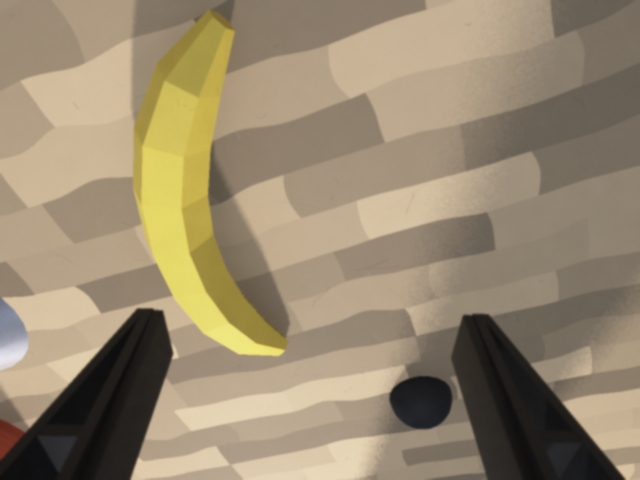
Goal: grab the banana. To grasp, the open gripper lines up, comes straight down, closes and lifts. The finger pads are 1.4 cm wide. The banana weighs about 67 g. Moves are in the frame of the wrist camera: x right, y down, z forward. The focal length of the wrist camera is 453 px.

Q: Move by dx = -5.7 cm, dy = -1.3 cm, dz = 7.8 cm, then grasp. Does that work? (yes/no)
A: no
